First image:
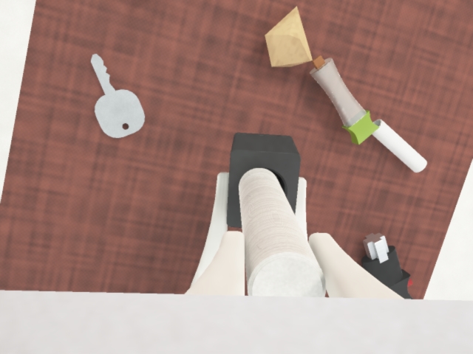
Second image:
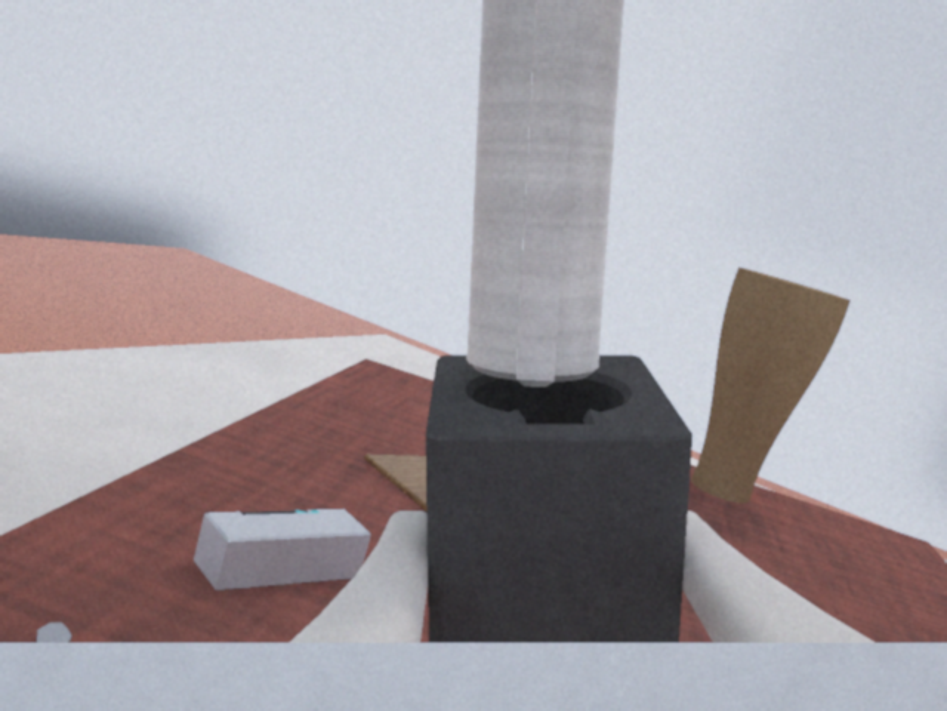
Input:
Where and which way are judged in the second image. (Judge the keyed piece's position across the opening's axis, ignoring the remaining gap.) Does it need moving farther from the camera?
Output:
No.
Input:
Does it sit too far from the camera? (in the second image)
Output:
Yes.
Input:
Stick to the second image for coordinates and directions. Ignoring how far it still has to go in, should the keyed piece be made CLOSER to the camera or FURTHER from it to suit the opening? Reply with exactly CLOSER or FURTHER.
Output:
CLOSER
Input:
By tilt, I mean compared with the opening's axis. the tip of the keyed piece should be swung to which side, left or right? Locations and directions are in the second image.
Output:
right
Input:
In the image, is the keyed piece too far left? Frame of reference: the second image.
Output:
Yes
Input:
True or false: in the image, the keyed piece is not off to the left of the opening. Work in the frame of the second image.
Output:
False
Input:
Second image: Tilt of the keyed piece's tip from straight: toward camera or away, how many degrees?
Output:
Toward, 4.2°
